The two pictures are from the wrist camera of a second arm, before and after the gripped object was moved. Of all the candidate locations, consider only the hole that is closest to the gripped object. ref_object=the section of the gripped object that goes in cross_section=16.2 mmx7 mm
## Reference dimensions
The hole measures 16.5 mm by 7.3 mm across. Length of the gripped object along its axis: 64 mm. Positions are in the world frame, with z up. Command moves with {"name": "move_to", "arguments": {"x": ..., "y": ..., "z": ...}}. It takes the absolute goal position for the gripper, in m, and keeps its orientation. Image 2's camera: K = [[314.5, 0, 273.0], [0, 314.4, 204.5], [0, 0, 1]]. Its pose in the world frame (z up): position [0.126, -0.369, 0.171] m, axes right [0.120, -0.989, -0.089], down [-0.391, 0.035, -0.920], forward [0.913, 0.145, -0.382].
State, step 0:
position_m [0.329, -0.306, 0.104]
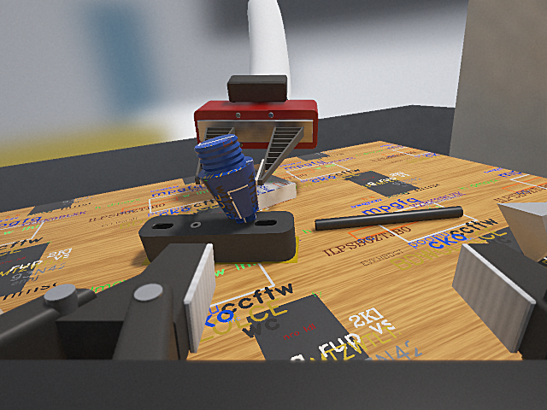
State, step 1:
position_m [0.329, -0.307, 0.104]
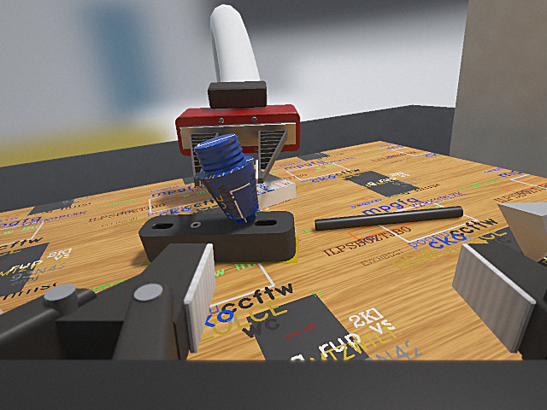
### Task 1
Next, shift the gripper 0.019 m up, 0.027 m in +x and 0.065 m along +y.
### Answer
{"name": "move_to", "arguments": {"x": 0.356, "y": -0.242, "z": 0.123}}
